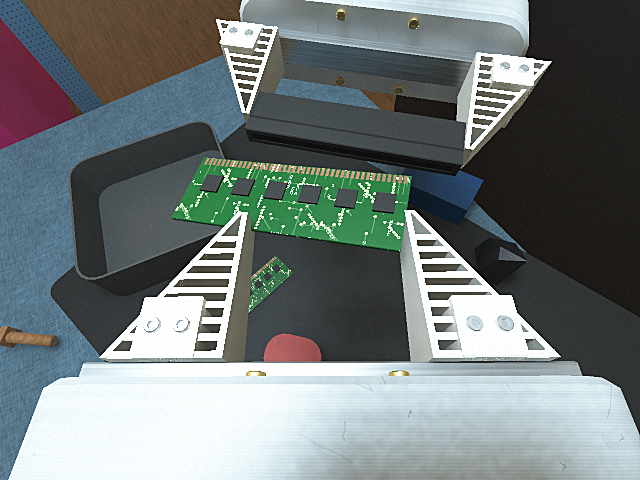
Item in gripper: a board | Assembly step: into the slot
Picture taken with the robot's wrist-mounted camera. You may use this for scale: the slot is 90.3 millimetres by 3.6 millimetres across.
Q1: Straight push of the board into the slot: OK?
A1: No. Tilt the board's back end 6° away from the viewer, pivoting on its leading end. Turn it 8° clockwise, as seen from its back end. Shift the board 18.1 mm to the right and 5.2 mm away from the viewer. Then guide it straight in.
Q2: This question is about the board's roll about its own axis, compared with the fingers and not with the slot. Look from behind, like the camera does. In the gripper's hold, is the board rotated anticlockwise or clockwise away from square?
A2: It's rotated anticlockwise by 7 degrees.
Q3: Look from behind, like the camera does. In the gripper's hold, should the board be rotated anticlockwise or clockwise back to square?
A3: It should be rotated clockwise by 7 degrees.
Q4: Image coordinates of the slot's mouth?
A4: (348, 152)
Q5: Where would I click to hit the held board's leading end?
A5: (300, 167)
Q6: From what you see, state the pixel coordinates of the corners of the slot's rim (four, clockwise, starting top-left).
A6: (251, 133), (453, 167), (450, 172), (253, 138)
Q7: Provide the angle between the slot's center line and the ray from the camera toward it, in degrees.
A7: 53
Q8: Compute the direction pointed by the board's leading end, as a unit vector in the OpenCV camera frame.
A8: [0.24, -0.85, 0.47]
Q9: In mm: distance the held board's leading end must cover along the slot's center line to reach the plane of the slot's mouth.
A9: 17.5 mm
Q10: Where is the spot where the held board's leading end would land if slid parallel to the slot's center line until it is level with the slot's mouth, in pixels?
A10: (310, 133)
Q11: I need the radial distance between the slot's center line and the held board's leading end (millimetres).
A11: 18.8
